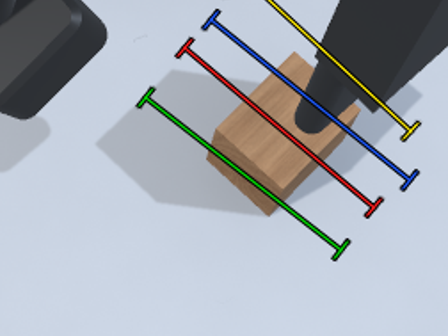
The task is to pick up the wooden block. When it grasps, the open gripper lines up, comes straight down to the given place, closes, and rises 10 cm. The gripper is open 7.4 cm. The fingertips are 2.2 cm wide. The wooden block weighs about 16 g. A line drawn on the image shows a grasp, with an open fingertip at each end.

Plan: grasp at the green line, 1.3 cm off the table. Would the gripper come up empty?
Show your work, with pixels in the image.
Open fingertips: [145, 97] and [340, 249]
Way in: clear.
The fingers overlap it by 1.6 cm from their tips.
Width at the pads: 2.6 cm
Once gripped, the pads press on it head-on.
Weight: about 16 g
Center of mass: [281, 135], 1.4 cm horizontally from the middle of where it's gripped
The pads can hold that.
Answer: No
